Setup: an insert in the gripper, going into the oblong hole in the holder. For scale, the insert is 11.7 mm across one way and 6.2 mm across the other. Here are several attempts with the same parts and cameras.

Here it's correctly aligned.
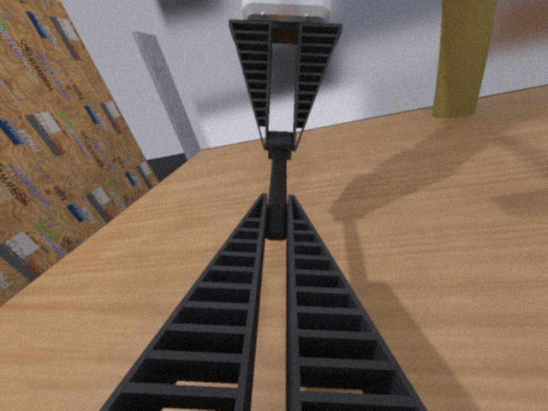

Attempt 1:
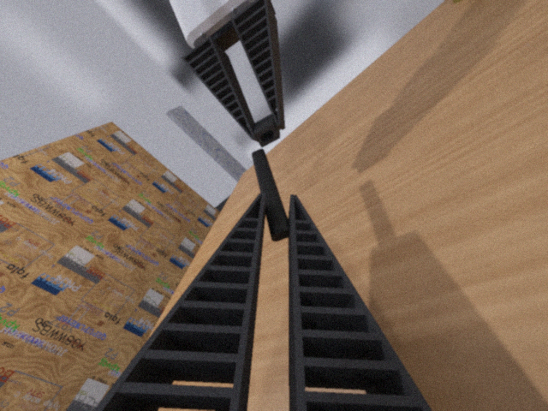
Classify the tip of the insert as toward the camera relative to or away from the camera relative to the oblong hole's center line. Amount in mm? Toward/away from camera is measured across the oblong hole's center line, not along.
Away, 8 mm
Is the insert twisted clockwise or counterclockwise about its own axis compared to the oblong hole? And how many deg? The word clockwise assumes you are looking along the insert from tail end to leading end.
Clockwise, 9°
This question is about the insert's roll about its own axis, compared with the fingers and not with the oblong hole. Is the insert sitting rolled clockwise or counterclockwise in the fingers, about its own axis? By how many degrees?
Counterclockwise, 21°
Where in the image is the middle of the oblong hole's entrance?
(267, 136)

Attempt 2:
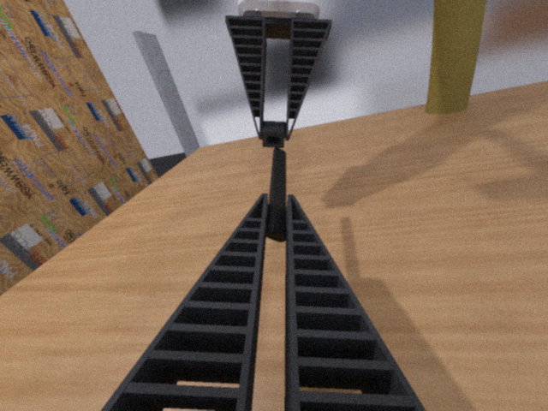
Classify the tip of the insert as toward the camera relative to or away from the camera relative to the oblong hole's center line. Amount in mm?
Away, 2 mm
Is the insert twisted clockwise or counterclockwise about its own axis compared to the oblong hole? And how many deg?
Clockwise, 29°
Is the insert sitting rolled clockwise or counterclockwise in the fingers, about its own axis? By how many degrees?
Clockwise, 29°
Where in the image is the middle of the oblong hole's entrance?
(273, 140)

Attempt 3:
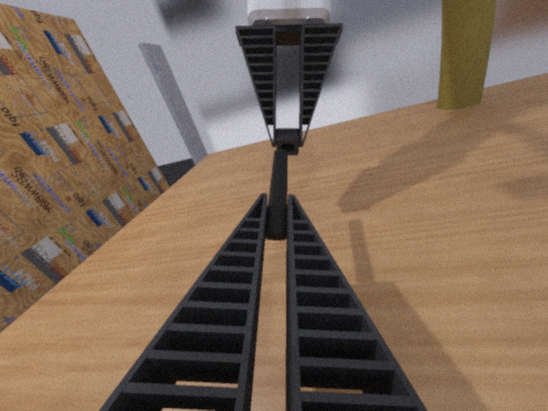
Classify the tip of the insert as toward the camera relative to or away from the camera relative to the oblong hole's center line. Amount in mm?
Toward, 2 mm
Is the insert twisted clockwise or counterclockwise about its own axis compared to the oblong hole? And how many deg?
Clockwise, 3°
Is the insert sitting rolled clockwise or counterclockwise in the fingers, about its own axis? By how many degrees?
0°
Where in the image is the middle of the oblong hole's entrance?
(287, 147)

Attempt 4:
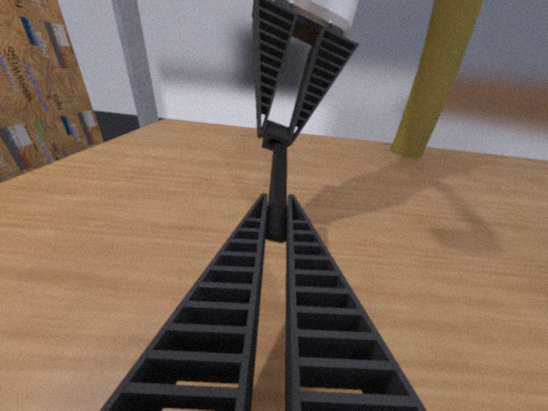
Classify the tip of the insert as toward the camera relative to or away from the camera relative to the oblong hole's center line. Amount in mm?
Away, 1 mm
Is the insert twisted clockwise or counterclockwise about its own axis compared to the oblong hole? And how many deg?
Counterclockwise, 2°
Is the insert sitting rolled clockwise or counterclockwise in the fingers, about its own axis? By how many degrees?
Clockwise, 16°
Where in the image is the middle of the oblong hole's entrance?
(275, 143)

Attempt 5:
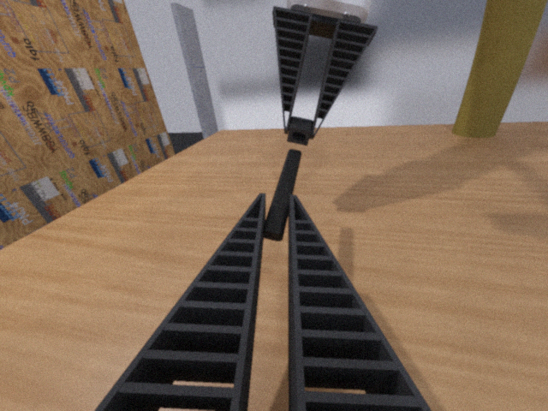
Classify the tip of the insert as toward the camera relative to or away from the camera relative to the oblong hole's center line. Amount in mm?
Away, 3 mm
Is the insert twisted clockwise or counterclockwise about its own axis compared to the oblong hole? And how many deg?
Counterclockwise, 2°
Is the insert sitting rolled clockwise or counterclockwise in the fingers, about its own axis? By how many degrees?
Clockwise, 5°
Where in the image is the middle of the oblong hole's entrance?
(298, 136)
